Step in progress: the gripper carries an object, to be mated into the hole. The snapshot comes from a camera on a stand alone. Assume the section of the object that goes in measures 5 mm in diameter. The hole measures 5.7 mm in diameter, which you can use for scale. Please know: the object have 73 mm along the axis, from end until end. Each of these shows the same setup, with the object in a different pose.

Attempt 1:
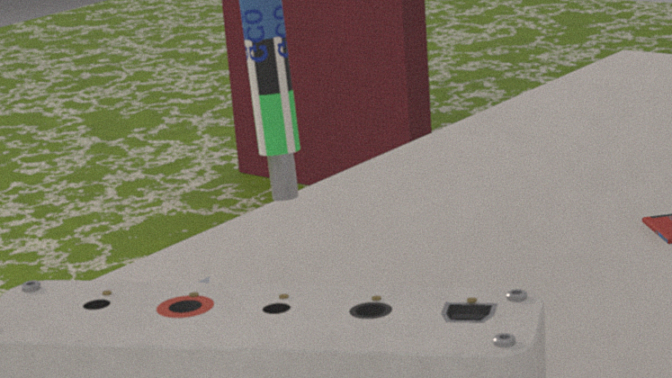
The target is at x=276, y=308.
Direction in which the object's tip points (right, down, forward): [0.12, 0.96, 0.24]

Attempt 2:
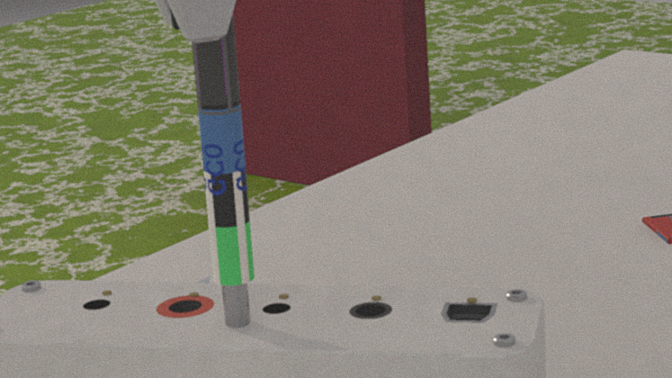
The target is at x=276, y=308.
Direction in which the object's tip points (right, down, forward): [0.06, 0.95, 0.32]

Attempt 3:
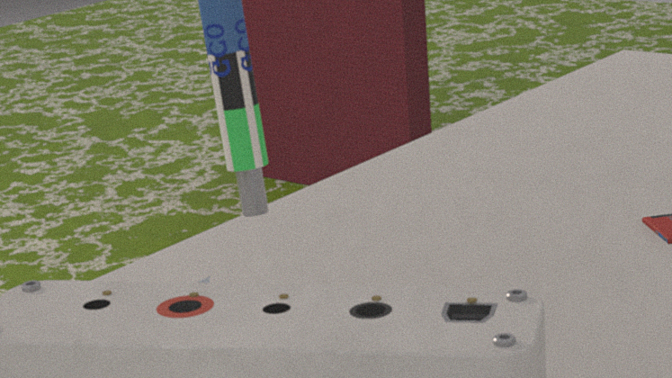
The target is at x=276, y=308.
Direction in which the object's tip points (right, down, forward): [0.15, 0.96, 0.24]

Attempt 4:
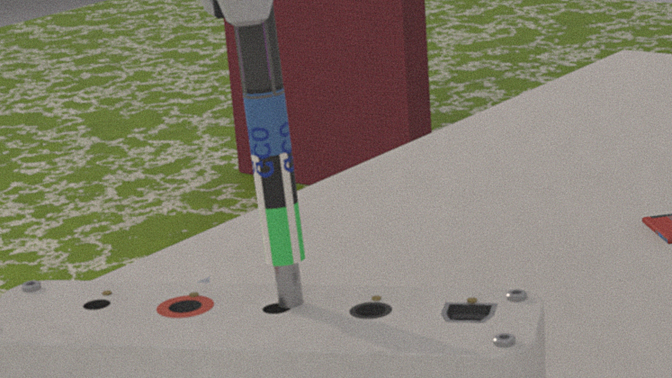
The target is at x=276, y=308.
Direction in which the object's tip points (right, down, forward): [0.12, 0.95, 0.28]

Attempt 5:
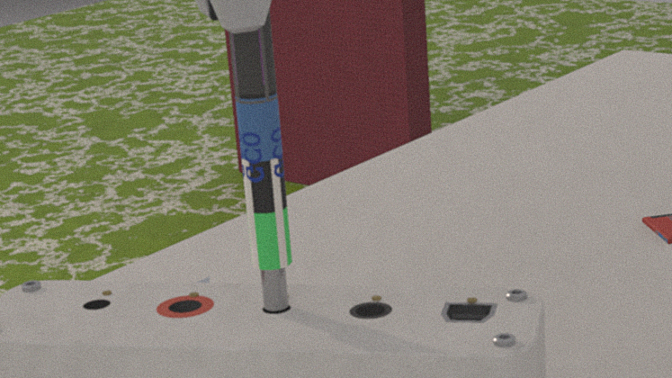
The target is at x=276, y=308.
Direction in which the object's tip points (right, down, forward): [0.07, 0.94, 0.35]

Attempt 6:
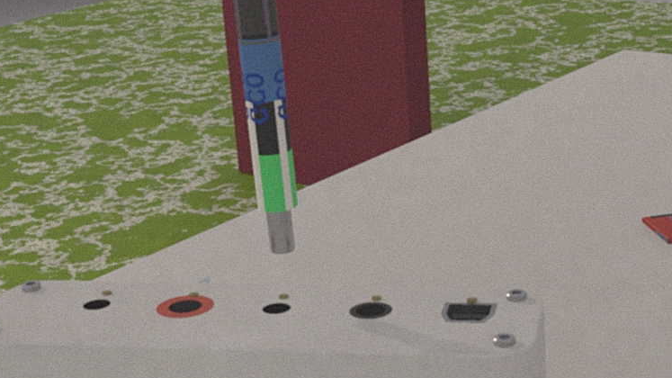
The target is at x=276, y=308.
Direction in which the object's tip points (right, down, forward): [0.09, 0.94, 0.33]

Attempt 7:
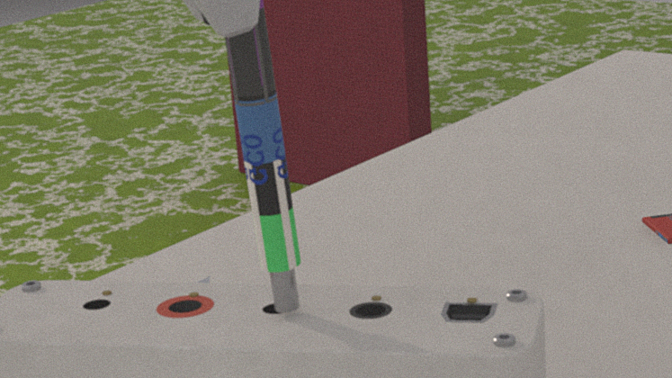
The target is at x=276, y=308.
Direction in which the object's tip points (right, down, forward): [0.13, 0.92, 0.36]

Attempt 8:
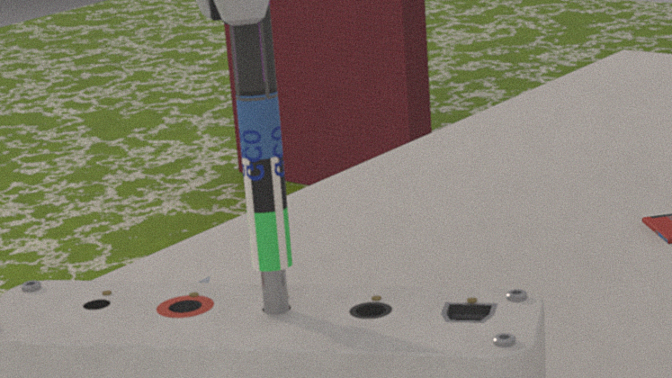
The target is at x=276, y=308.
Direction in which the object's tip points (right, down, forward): [0.08, 0.97, 0.25]
